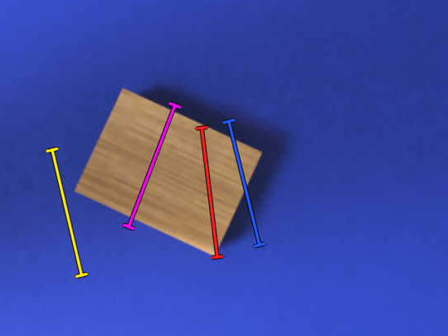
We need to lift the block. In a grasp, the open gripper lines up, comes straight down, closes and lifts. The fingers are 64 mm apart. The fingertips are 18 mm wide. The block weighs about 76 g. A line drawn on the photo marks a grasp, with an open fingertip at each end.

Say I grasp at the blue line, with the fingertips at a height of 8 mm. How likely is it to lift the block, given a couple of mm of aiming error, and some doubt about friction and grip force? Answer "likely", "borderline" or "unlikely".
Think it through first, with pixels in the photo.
Open fingertips: [228, 121] and [259, 245]
Way in: clear.
The fingers overlap it by 25 mm from their tips.
They meet a corner or a slope.
That's too steep for friction to hold.
Answer: unlikely
